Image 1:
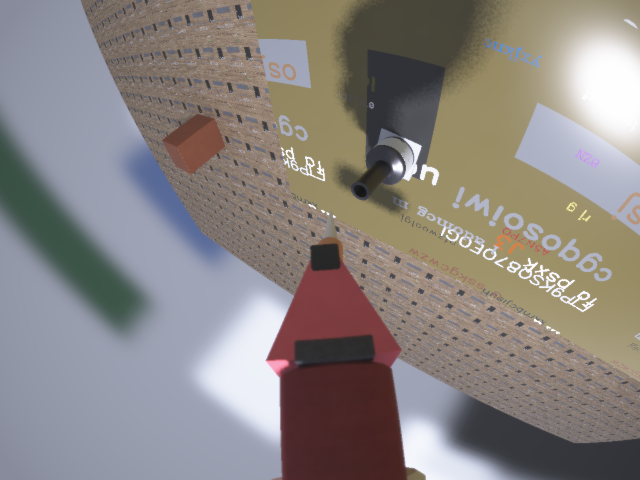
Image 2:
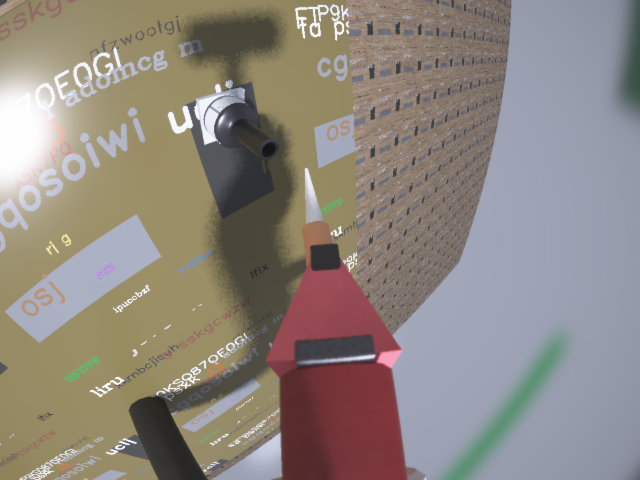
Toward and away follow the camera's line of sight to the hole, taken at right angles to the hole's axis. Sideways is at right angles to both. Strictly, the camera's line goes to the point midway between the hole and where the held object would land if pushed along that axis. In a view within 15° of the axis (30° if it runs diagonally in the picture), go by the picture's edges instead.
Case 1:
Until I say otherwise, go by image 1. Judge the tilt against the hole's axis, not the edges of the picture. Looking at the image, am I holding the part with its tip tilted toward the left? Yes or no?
Yes
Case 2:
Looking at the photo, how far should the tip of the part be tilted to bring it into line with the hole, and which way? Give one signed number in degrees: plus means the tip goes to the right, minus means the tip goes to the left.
20°
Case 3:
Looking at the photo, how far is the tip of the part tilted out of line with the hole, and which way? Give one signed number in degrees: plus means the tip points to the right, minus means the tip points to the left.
-20°
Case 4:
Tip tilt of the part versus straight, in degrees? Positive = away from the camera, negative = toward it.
+27°
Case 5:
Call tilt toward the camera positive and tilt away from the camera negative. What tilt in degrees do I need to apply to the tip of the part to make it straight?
+27°
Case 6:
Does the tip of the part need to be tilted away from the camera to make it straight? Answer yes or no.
no
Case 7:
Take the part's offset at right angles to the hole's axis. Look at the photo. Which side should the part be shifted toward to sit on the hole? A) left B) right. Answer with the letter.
B
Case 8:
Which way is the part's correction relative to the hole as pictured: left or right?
Right
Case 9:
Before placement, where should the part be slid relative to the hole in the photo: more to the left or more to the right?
It should be slid more to the right.
